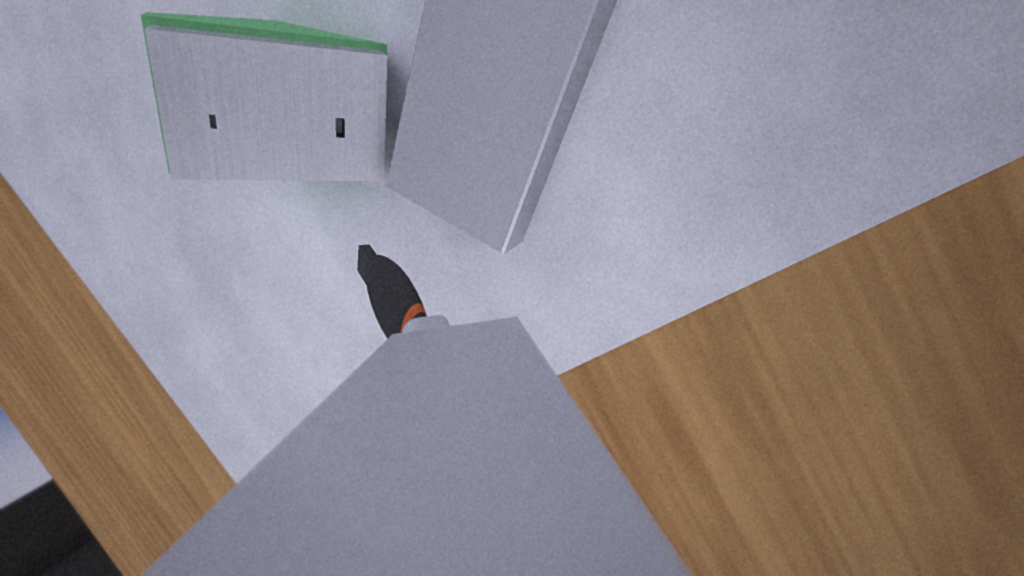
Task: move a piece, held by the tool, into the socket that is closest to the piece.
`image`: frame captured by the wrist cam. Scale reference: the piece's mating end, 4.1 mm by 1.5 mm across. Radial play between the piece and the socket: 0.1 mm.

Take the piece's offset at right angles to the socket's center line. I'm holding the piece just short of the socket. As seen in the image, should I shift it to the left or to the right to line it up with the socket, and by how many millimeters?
To the right, 6 mm
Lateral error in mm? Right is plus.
-6 mm
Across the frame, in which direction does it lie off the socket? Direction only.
left
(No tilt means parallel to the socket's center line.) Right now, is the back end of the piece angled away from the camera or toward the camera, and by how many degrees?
Away from the camera, 4 degrees
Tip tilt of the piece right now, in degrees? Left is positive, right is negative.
+7°
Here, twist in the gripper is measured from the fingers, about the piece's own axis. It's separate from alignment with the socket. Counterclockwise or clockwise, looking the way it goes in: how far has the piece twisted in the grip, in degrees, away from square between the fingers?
clockwise, 19 degrees
